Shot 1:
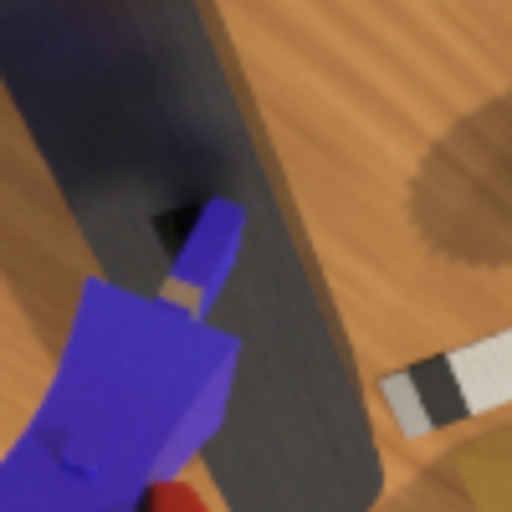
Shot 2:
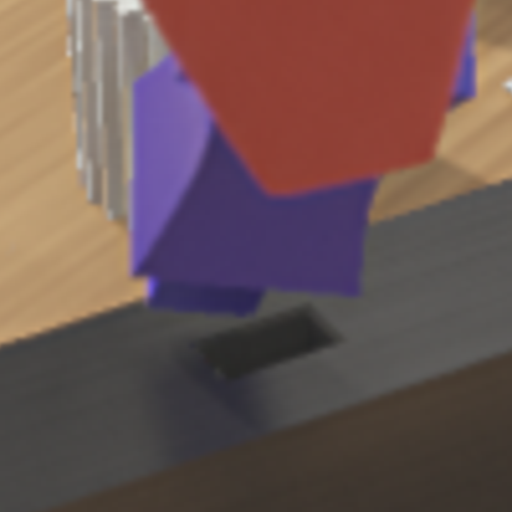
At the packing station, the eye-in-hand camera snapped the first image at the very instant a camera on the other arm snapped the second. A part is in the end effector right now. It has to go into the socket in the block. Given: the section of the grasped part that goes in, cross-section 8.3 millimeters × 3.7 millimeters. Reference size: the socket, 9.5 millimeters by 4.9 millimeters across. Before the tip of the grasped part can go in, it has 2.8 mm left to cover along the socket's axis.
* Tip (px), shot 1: (227, 223)
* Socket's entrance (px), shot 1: (190, 241)
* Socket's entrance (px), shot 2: (268, 341)
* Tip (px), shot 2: (197, 294)
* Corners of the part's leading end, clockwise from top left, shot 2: (152, 271), (243, 279), (243, 316), (152, 309)
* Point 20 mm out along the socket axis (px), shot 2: (263, 117)
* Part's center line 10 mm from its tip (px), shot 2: (224, 236)
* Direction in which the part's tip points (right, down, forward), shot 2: [-0.08, 0.37, 0.92]
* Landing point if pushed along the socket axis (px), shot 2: (199, 323)
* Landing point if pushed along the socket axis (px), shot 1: (223, 205)
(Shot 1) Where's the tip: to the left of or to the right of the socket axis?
Right
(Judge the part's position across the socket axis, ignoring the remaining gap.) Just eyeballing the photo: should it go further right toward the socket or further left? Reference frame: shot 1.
It should go further left.
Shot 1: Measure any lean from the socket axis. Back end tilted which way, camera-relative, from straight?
Away from the camera.
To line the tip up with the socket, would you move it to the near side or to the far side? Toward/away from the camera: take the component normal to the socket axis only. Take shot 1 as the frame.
Far side
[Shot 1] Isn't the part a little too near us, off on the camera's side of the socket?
Yes
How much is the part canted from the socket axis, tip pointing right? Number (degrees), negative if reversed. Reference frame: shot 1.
32
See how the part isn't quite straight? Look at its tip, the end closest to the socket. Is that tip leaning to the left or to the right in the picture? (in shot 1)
Right
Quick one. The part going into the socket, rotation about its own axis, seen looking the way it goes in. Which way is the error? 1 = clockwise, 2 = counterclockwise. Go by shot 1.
1
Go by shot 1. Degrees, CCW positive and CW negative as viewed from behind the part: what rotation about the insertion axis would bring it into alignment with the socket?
25°
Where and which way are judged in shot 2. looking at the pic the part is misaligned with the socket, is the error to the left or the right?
to the left
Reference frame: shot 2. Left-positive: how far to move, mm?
-5.2 mm
